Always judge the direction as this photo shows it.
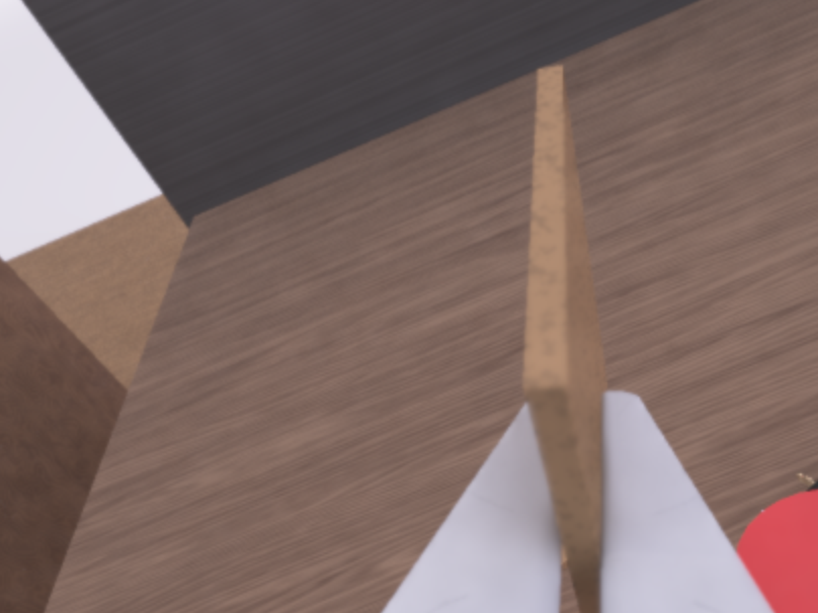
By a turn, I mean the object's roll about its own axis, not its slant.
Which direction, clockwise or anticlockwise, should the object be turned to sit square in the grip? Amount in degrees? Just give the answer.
clockwise, 8.2°
